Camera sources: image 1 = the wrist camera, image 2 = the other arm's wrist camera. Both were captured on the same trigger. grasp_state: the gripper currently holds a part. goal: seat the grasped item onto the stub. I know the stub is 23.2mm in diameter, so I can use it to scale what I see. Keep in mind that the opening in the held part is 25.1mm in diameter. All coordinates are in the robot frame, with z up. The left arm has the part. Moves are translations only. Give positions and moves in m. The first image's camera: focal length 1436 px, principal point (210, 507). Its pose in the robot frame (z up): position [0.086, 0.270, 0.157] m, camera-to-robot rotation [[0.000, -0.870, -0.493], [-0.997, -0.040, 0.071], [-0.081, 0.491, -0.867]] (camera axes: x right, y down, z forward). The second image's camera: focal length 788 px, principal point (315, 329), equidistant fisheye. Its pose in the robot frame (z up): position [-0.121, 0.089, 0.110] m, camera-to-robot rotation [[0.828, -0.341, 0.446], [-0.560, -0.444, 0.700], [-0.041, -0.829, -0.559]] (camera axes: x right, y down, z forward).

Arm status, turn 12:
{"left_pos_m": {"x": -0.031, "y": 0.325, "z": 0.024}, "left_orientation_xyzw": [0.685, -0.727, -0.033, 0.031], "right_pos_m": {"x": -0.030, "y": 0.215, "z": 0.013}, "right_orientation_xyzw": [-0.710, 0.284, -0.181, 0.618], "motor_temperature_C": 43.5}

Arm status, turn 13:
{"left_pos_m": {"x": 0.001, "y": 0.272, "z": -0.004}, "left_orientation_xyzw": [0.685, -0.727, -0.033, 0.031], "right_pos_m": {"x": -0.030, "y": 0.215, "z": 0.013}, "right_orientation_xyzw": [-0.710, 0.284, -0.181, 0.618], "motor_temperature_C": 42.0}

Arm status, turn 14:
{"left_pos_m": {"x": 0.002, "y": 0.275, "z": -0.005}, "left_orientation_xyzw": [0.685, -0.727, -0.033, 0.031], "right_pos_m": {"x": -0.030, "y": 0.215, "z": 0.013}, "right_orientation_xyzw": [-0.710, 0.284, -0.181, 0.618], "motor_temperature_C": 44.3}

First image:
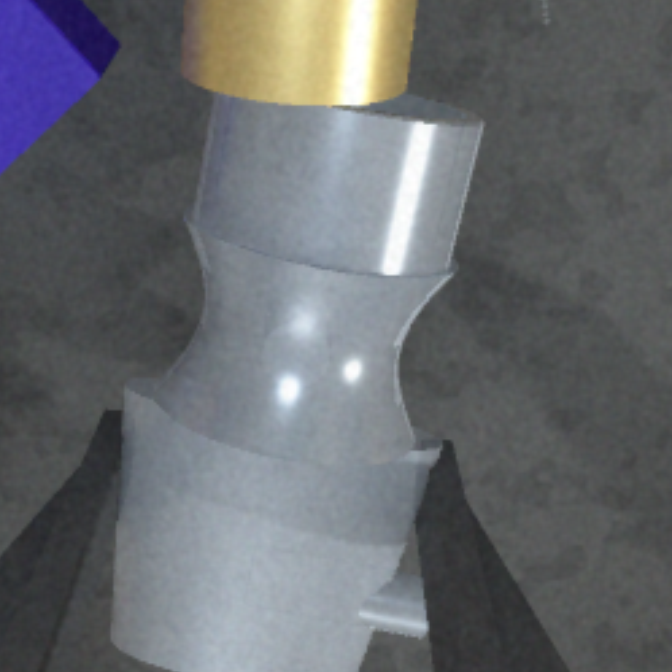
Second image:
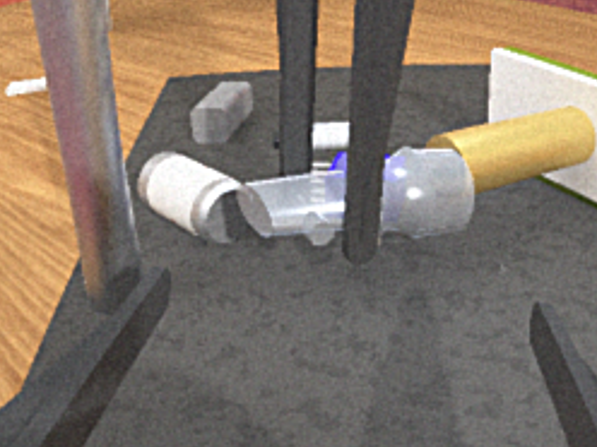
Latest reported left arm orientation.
[0.685, -0.727, -0.033, 0.031]

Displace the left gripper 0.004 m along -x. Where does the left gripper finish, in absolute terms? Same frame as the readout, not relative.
{"x": -0.002, "y": 0.275, "z": -0.005}
